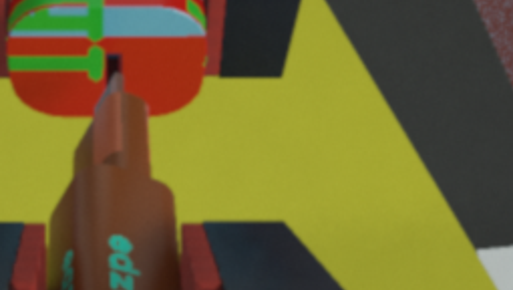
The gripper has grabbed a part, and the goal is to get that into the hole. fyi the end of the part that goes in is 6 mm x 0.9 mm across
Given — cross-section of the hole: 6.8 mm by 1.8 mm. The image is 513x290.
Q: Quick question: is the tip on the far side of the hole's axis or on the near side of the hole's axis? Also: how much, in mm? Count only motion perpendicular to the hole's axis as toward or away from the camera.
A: near side, 1.9 mm
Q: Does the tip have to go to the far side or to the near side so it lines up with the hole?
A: far side
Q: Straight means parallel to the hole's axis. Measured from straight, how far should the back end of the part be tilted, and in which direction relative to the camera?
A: 8°, away from the camera
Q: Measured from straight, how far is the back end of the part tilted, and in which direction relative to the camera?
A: 8°, toward the camera
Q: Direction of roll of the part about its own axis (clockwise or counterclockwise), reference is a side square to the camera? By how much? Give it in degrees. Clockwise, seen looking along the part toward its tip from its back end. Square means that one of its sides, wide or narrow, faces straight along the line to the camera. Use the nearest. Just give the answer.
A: clockwise, 26°
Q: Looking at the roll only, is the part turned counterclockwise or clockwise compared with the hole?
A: clockwise
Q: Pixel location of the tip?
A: (108, 91)
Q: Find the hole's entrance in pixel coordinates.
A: (113, 74)
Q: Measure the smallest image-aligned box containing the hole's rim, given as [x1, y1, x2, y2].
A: [105, 54, 121, 94]
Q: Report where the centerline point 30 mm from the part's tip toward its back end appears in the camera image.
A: (112, 289)
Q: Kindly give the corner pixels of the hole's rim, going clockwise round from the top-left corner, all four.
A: (106, 54), (121, 54), (120, 94), (105, 94)
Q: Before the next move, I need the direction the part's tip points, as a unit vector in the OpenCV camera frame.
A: [-0.01, -0.74, 0.67]
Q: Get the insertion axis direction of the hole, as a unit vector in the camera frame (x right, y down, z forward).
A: [0.00, -0.82, 0.57]
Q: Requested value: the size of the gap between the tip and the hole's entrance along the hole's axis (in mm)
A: 4.5 mm
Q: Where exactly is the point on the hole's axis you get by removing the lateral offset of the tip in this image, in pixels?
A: (113, 102)
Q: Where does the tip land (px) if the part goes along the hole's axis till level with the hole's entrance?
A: (108, 63)
